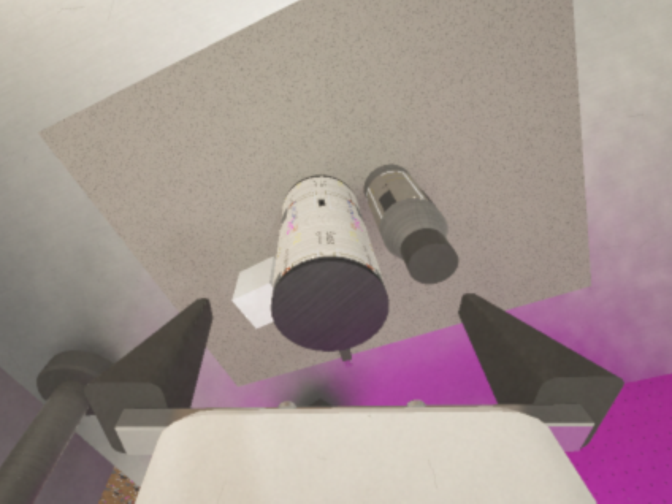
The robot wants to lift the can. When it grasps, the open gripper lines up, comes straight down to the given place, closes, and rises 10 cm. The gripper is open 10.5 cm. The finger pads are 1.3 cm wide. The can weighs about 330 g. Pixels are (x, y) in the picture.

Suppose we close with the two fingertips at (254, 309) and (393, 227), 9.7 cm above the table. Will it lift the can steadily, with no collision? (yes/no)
yes
